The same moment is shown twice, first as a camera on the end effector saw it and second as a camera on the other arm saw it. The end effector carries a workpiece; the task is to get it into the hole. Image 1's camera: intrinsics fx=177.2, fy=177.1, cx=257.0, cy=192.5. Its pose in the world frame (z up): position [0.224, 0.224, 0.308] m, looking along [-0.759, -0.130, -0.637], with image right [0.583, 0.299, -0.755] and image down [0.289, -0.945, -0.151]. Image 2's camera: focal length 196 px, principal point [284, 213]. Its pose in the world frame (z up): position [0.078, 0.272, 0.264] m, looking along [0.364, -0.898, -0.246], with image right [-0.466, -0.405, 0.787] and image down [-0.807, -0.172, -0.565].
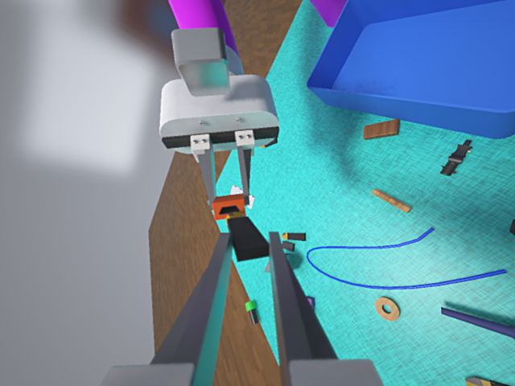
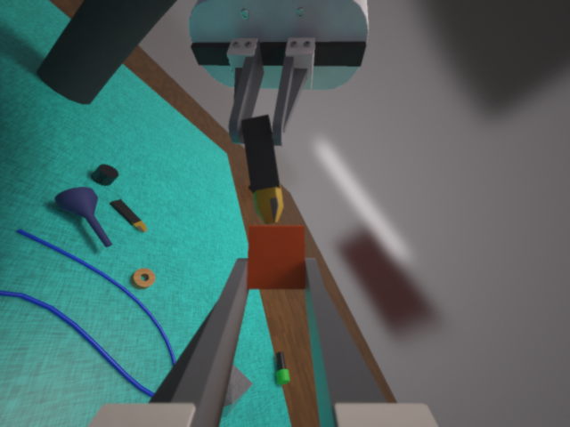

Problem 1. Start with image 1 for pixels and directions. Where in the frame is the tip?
[233, 213]
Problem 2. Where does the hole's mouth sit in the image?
[229, 209]
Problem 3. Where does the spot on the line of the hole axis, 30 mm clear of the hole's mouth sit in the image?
[227, 222]
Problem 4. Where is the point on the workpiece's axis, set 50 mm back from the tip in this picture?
[248, 243]
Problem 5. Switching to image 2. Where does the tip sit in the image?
[271, 223]
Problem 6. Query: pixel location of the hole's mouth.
[277, 227]
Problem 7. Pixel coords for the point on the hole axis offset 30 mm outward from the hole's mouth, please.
[277, 169]
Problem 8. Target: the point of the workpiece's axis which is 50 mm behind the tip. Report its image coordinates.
[258, 136]
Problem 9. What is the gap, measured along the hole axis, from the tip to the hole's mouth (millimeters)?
2.5 mm
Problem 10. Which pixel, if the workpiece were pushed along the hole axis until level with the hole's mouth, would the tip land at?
[271, 228]
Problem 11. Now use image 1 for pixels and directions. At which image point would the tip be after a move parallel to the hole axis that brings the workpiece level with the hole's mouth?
[233, 212]
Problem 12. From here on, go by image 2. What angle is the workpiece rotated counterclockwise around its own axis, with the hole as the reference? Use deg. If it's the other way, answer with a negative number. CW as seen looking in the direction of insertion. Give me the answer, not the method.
-5
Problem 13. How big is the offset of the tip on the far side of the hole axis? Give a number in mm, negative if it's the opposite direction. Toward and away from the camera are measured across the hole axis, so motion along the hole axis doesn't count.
2.6
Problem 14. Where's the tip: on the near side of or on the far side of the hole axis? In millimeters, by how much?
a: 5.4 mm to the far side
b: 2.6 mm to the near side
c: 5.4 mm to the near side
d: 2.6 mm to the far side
d
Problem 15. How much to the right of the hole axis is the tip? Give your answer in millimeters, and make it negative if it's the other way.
-3.0
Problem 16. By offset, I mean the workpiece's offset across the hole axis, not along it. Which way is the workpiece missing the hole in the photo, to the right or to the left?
It's missing it to the left.
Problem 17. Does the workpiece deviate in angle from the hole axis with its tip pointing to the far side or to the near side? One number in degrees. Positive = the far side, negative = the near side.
-4
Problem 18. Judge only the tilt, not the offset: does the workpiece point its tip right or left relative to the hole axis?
Right
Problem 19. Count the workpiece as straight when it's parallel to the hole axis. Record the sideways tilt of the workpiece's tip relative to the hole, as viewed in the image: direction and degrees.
Right, 9°
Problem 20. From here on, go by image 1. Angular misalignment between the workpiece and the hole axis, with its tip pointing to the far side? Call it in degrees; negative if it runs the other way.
-1
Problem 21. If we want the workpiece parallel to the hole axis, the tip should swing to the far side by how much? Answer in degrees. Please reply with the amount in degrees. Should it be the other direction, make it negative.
1
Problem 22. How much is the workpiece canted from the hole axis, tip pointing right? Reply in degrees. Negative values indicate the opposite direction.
-10
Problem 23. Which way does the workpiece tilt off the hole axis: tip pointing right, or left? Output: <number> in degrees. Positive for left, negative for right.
10
